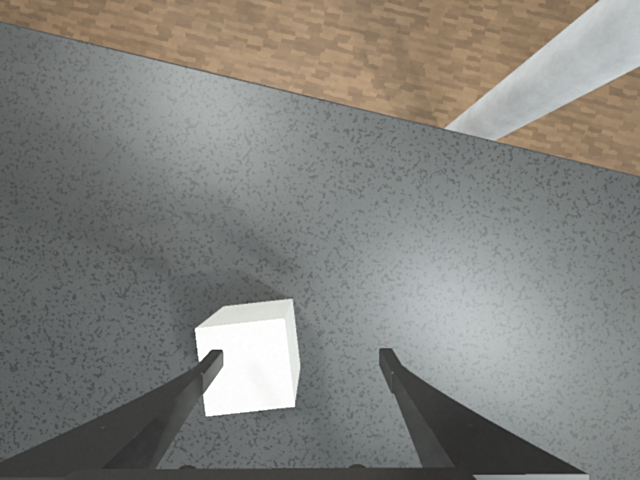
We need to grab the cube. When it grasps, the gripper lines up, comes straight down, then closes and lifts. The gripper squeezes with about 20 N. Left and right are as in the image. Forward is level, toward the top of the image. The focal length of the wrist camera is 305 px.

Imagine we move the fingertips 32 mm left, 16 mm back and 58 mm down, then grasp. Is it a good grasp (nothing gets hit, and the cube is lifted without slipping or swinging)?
Yes.

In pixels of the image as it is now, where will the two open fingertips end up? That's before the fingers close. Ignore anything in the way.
[204, 345] and [315, 345]

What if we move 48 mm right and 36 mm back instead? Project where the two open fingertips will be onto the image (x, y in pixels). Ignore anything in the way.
[319, 428] and [473, 427]

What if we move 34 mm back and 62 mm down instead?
[252, 369] and [361, 369]

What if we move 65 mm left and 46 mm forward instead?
[92, 265] and [248, 264]

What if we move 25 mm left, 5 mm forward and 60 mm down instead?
[215, 314] and [326, 313]

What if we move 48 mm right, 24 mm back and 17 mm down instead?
[319, 388] and [457, 387]

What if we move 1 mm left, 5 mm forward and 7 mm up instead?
[218, 354] and [380, 353]

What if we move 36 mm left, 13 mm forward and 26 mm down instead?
[175, 317] and [308, 316]
